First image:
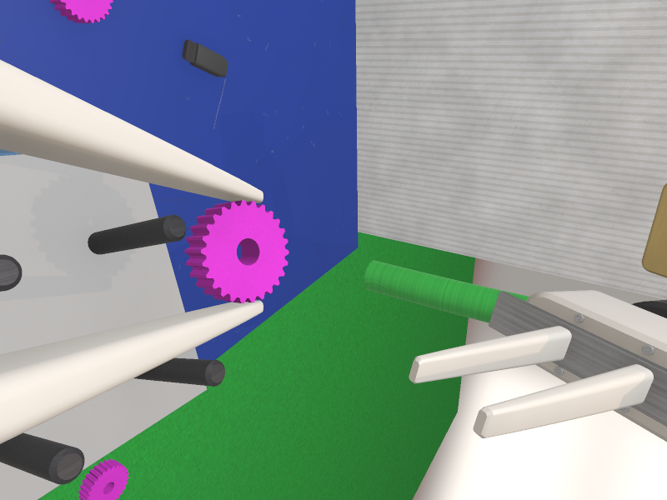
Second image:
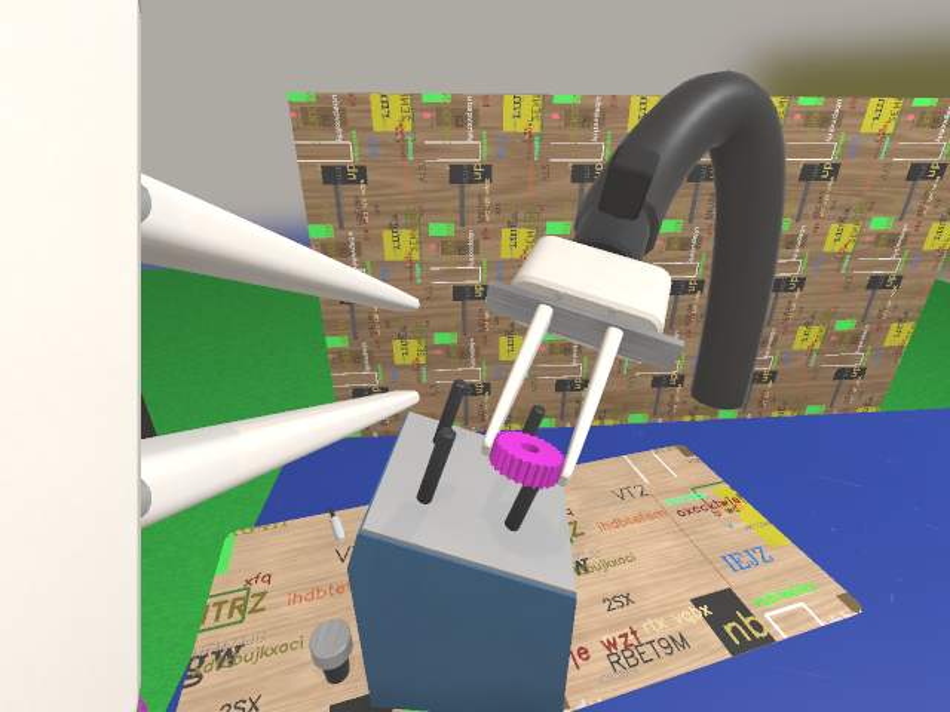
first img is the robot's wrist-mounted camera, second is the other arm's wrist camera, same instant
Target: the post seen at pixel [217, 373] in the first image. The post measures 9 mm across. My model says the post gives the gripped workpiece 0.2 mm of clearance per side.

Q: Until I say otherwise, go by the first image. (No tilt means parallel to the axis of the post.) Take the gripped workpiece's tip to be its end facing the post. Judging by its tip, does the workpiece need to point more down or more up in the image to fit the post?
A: down
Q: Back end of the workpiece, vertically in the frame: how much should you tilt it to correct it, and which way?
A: 6°, up
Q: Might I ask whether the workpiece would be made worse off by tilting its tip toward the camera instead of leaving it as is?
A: No
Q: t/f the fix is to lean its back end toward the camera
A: false
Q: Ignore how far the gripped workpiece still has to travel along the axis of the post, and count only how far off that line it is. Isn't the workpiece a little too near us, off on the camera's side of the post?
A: No
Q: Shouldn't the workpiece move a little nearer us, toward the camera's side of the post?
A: Yes
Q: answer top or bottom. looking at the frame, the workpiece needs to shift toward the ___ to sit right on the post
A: bottom
